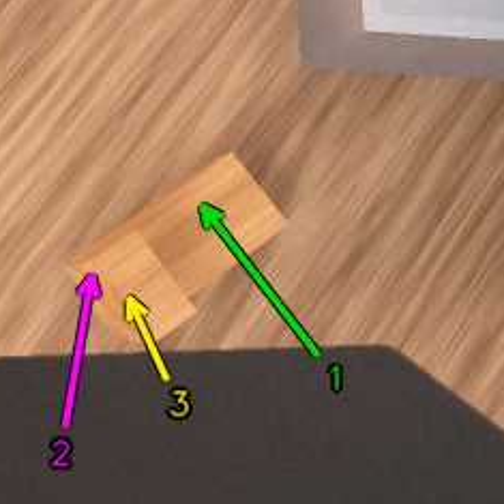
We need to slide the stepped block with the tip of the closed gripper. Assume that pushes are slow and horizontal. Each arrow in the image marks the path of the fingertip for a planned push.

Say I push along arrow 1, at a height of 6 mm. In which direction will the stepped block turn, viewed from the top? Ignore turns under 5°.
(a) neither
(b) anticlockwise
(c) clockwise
b
